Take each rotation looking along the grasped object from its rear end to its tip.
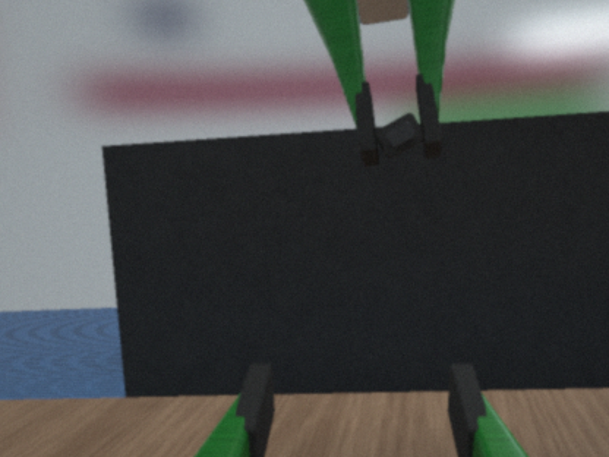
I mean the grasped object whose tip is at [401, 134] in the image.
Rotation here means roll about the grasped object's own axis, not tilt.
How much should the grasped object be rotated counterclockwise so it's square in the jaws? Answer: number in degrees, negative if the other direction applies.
+21.4
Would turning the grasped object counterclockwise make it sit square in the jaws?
Yes
